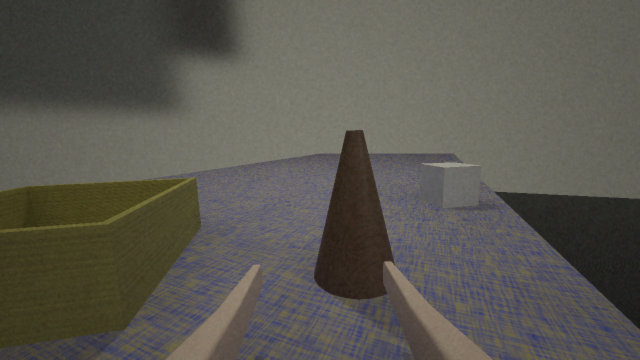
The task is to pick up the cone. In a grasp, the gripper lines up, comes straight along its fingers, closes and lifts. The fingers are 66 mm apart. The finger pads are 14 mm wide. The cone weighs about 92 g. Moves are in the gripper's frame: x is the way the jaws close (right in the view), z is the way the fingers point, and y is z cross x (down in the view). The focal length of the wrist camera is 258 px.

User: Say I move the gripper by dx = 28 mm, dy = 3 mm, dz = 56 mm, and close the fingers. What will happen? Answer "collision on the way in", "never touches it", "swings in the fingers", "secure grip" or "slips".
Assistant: secure grip
